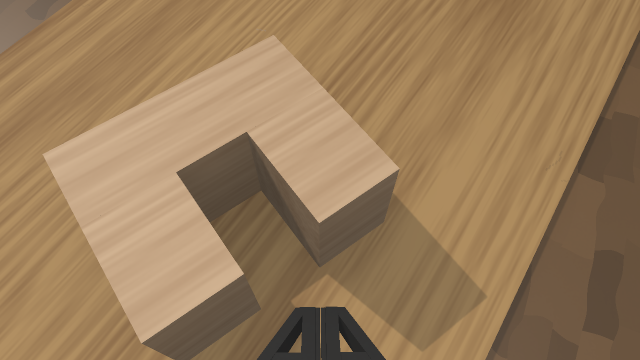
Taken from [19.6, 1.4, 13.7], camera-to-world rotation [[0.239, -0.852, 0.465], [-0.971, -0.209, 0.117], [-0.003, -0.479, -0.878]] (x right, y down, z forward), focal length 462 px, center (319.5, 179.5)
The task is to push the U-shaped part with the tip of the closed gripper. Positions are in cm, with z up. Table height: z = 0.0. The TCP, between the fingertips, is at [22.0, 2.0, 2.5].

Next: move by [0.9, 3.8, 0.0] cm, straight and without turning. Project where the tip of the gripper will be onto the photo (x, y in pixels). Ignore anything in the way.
[184, 242]

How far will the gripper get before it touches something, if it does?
About 1.3 cm

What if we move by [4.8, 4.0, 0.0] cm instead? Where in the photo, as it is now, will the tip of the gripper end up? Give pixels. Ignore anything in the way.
[226, 122]

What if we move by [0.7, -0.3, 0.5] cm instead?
[340, 281]
